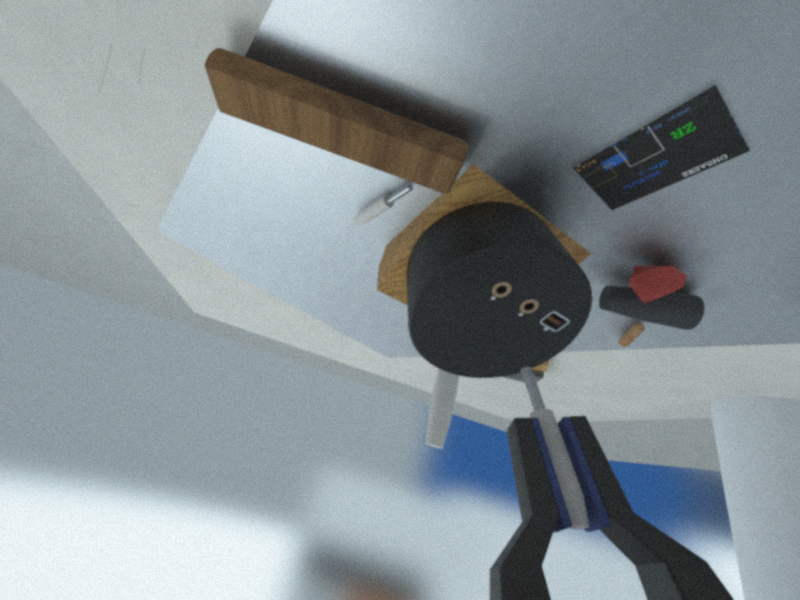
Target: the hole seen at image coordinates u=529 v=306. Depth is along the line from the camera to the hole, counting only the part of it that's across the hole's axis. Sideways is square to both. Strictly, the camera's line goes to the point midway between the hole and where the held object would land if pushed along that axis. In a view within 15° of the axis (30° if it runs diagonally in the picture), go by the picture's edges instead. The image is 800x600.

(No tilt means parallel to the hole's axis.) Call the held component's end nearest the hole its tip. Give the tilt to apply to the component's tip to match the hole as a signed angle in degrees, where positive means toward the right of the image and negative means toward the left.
-2.6°
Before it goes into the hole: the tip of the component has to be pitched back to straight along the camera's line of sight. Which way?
Away from the lens
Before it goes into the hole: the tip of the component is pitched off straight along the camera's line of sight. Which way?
Toward the lens
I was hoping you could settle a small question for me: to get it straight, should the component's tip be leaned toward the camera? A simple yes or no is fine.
No
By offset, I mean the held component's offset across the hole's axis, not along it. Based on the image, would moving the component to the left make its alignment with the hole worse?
Yes
